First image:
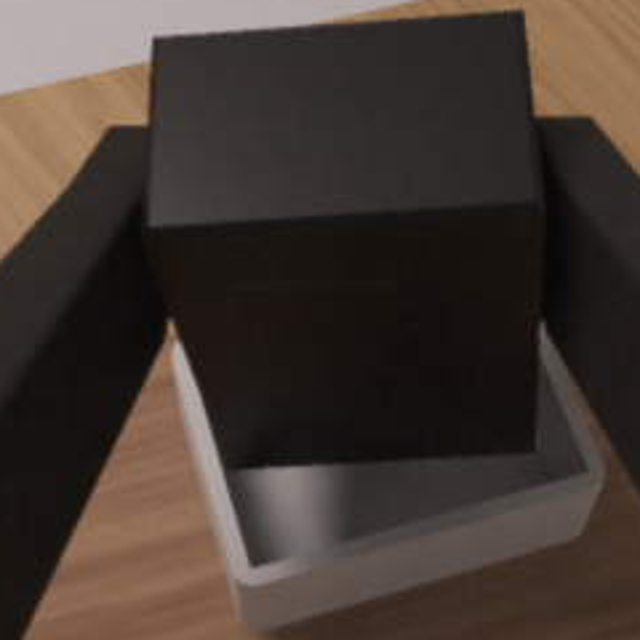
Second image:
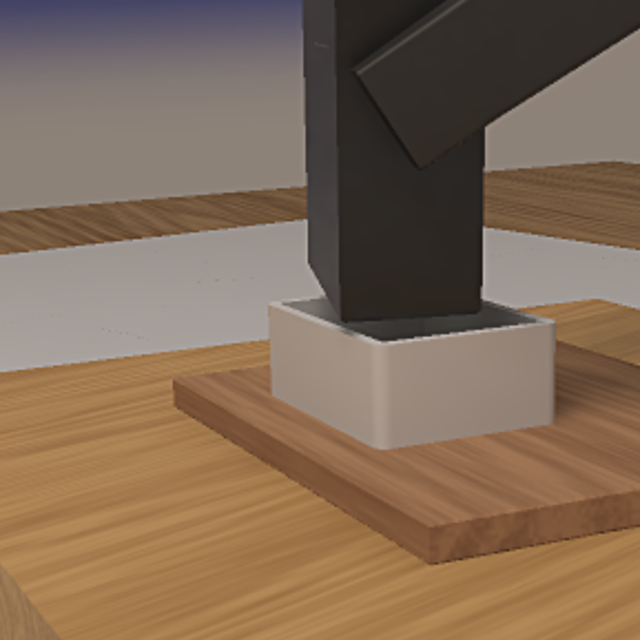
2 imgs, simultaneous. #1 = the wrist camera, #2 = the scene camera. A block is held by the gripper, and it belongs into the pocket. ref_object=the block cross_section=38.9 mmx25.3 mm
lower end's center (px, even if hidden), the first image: [378, 376]
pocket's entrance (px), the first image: [384, 410]
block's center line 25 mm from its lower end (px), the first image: [363, 279]
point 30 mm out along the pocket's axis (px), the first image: [395, 297]
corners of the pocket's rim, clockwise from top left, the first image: [187, 352], [504, 269], [589, 471], [250, 569]
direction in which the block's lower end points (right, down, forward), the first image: [0.09, 0.51, 0.86]
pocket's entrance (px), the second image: [404, 311]
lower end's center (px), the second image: [390, 290]
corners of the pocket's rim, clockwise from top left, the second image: [278, 303], [423, 286], [543, 321], [382, 342]
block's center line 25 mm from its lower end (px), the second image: [389, 156]
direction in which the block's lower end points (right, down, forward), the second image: [0.03, 0.93, 0.37]
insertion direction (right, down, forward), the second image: [0.04, 0.96, 0.27]
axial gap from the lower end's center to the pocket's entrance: 4.4 mm
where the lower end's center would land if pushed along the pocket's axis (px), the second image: [390, 313]
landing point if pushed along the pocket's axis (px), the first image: [377, 391]

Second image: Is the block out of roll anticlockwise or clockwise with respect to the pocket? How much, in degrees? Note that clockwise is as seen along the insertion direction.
16° clockwise

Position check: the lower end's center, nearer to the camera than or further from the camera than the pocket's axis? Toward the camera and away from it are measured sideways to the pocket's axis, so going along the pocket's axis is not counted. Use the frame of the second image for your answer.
nearer

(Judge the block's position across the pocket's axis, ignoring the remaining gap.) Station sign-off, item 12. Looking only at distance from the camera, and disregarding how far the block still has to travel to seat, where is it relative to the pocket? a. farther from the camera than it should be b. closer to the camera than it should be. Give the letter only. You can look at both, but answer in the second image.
b

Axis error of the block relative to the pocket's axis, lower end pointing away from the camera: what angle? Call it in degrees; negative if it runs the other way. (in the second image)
6

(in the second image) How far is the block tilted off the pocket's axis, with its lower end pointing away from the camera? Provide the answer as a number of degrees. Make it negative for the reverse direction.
6

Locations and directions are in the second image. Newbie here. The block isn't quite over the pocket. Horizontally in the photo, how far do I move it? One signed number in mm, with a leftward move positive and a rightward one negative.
-2.6 mm

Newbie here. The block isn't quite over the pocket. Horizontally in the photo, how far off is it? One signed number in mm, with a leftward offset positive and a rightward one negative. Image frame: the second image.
+2.6 mm

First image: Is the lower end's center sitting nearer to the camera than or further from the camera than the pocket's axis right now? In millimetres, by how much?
2.7 mm further

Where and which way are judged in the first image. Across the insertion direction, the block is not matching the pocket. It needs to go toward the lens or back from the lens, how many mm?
Toward the lens, 2.7 mm.

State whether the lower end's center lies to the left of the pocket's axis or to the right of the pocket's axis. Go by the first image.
left

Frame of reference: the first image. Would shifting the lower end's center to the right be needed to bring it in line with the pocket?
yes
